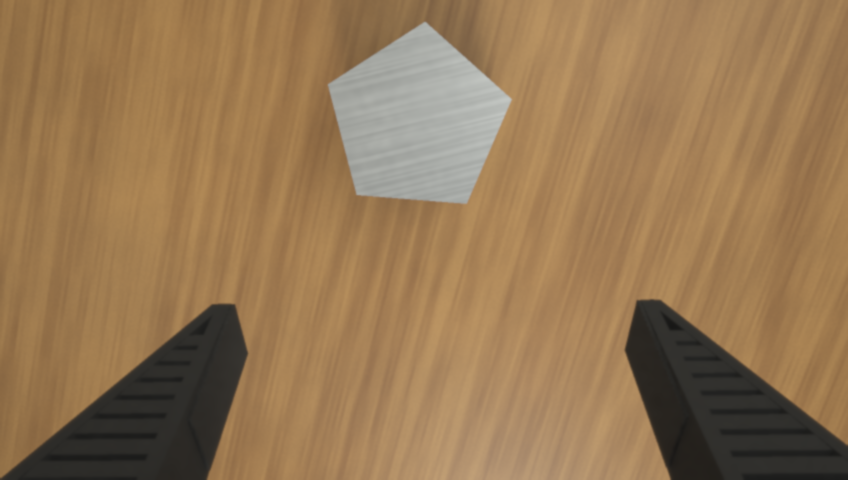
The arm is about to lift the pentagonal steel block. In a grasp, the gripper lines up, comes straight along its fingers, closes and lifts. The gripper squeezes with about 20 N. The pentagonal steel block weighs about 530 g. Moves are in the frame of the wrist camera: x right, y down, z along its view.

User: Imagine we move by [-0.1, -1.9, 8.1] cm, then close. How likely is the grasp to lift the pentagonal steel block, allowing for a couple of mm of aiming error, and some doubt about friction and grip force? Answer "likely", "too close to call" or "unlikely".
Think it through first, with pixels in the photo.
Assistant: Open fingertips: [315, 233] and [542, 230]
Their height above the table: 1.8 cm
Way in: clear.
Between the pads: nothing. They close 0.7 cm to the side of it.
Answer: unlikely
